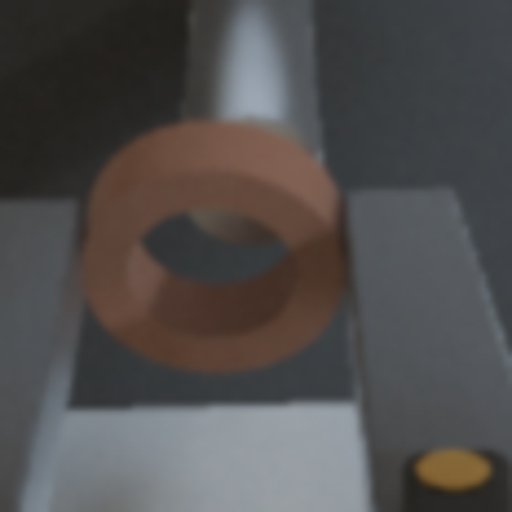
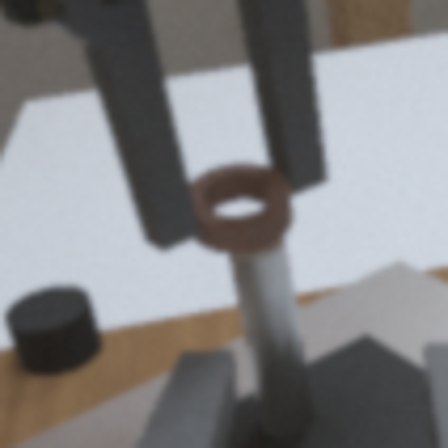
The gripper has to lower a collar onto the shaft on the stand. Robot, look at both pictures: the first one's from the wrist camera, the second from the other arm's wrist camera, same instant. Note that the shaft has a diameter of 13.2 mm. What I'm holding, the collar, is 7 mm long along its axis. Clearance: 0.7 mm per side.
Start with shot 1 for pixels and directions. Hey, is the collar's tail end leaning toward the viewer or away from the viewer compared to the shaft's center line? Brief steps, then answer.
If it were straight, the collar would be seen about 27° from end-on
It's seen about 39° from end-on
Its tail end leans 39 - 27 = 12° away from the viewer, so its leading end points toward the viewer
So: Away
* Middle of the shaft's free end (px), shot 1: (250, 181)
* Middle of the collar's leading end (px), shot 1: (215, 221)
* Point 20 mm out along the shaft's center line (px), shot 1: (250, 285)
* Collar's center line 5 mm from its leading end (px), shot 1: (213, 257)
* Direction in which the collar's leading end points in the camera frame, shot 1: [0.08, -0.60, 0.79]
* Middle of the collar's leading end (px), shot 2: (240, 221)
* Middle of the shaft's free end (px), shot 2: (256, 243)
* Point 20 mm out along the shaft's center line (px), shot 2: (241, 160)
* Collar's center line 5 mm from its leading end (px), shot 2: (238, 203)
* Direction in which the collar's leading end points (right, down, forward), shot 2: [0.06, 0.73, 0.68]
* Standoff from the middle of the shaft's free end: 6.9 mm
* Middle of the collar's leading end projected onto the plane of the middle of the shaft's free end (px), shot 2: (245, 249)
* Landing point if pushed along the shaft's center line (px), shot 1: (216, 188)

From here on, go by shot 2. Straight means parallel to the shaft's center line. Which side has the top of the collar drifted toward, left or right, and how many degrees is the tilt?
Right, 4°

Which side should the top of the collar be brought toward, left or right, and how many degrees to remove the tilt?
Left, 4°

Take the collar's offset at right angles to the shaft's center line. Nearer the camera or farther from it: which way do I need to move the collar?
Farther from it.

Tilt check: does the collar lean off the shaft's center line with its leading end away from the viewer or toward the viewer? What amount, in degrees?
12 deg away

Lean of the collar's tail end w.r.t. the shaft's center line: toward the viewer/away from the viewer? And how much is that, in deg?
12 deg toward
